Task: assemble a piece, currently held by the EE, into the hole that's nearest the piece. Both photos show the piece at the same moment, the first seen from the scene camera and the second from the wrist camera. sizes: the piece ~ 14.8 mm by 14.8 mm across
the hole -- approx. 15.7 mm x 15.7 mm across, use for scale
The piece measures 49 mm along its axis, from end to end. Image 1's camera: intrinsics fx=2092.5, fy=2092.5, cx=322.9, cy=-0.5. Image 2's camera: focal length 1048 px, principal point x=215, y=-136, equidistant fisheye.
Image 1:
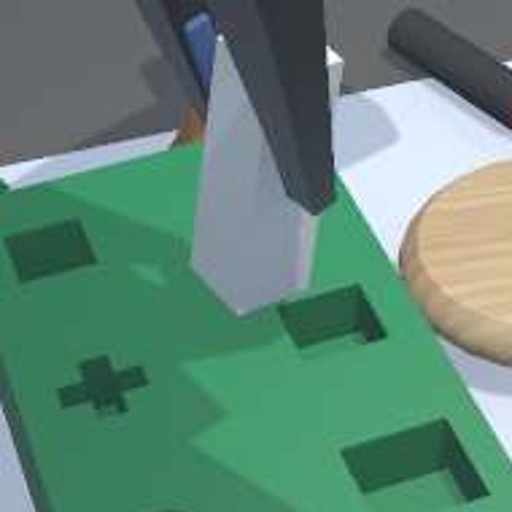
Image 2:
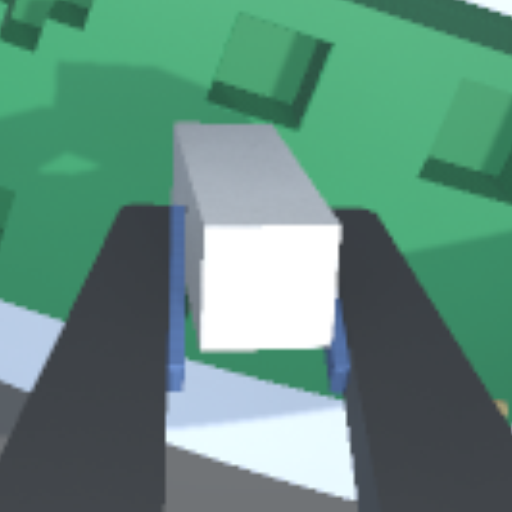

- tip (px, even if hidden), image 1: x=248, y=279
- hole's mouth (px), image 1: x=331, y=320
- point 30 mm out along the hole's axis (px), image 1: x=320, y=186
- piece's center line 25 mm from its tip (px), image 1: x=264, y=163
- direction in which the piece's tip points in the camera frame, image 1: [-0.13, 0.84, 0.52]
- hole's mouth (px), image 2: x=269, y=74
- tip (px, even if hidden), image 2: x=221, y=169
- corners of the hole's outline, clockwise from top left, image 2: x=239, y=13, x=332, y=44, x=297, y=131, x=205, y=102
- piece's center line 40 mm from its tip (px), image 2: x=259, y=263
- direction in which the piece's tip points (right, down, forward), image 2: [-0.10, 0.01, 0.99]
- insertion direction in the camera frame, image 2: [0.00, -0.15, 0.99]
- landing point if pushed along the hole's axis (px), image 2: x=220, y=139
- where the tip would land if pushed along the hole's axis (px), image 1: x=254, y=329
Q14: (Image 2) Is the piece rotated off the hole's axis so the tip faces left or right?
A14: left
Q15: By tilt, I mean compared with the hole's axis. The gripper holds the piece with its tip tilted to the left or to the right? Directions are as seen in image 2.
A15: The tip is tilted to the left.
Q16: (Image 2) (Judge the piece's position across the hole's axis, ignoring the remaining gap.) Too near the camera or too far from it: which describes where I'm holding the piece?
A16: Too far from it.
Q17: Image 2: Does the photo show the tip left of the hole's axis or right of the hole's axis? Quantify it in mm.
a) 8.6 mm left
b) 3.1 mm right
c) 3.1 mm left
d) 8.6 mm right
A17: a
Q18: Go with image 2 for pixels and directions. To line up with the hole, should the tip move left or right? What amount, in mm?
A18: right, 8.6 mm
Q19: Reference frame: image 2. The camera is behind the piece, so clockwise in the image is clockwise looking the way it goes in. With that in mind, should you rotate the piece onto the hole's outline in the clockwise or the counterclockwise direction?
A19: Rotate it in the clockwise direction.
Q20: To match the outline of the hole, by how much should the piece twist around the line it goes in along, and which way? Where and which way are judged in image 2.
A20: Clockwise, 17°.
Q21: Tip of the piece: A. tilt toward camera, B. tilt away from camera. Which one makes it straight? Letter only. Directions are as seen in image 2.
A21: A
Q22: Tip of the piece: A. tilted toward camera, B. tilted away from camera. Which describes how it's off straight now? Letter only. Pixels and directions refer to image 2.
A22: B
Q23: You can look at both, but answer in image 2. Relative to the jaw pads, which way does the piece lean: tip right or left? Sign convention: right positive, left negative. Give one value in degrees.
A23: -4
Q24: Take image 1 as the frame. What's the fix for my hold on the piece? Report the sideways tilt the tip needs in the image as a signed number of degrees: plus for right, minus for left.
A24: 11°
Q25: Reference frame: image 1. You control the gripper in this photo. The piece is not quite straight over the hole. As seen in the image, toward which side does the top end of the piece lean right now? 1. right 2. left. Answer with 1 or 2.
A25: 1
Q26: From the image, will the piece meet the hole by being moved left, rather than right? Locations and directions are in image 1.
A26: No
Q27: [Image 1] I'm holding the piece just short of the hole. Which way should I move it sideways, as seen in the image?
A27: Right.
